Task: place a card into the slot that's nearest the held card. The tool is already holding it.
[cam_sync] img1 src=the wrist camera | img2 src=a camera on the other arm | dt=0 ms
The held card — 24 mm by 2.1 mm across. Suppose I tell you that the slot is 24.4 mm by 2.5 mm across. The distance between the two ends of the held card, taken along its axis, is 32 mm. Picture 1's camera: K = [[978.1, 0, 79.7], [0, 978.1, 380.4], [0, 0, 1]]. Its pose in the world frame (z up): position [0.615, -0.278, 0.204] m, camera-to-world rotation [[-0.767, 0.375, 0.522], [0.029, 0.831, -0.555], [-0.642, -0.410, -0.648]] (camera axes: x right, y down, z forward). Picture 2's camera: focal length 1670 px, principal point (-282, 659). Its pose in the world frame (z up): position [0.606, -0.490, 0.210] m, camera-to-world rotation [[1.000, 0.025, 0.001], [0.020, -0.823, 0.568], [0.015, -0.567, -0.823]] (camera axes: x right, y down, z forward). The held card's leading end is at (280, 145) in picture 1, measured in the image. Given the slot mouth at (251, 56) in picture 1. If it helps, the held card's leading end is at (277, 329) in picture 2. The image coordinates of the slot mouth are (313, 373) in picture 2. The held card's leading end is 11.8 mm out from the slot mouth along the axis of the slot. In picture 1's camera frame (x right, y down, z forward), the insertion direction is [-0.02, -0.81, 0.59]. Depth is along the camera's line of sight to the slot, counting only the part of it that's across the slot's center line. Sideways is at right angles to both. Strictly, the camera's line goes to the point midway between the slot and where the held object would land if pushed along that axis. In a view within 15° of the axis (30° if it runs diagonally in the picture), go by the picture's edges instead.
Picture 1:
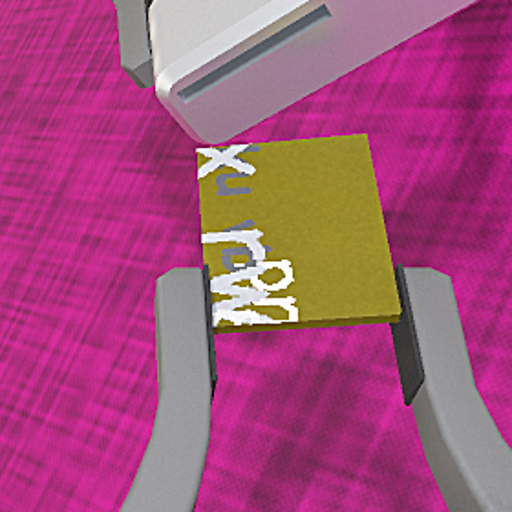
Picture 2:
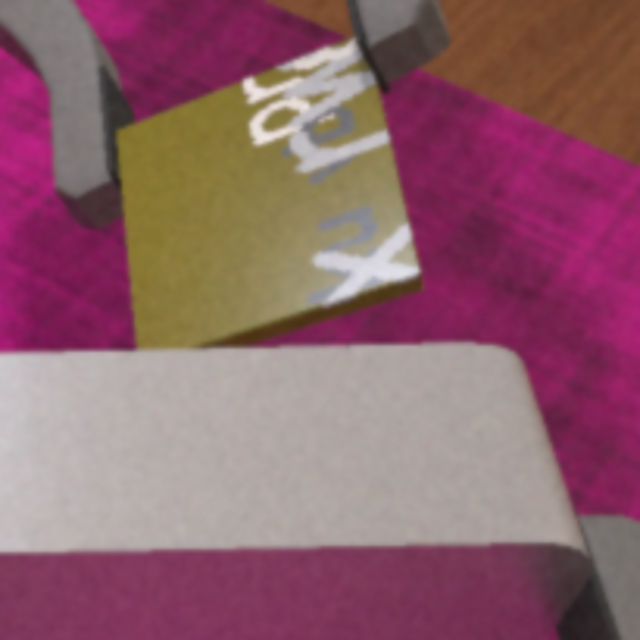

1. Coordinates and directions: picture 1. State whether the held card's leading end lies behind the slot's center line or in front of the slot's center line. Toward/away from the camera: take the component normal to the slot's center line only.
behind

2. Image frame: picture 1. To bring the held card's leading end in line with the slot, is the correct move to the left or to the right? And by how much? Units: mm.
1.4 mm left

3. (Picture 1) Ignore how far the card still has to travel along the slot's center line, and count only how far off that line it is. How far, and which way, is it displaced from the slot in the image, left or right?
1.4 mm right
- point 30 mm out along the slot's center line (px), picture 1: (280, 199)

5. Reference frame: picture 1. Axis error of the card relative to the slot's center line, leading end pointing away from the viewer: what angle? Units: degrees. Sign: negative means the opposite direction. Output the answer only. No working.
-2

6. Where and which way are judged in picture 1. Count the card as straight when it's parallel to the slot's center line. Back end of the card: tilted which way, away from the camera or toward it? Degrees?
Away from the camera, 2°
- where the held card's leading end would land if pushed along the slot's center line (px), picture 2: (302, 435)
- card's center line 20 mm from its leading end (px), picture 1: (293, 251)

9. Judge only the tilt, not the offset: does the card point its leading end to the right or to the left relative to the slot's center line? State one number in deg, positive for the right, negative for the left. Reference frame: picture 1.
+3
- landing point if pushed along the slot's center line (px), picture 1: (269, 93)
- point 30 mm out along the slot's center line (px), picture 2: (249, 118)

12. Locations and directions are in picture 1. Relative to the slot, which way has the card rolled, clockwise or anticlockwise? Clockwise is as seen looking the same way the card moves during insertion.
clockwise
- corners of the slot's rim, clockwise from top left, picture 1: (176, 93), (324, 3), (332, 16), (185, 104)
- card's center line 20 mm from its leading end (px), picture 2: (252, 173)

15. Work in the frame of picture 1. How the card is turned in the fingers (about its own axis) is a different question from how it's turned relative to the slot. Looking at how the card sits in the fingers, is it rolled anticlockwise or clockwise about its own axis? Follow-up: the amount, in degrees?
8° anticlockwise

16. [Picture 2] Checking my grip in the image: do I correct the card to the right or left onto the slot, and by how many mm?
Right, 1.9 mm

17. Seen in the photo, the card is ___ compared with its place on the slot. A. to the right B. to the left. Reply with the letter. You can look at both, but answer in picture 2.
B
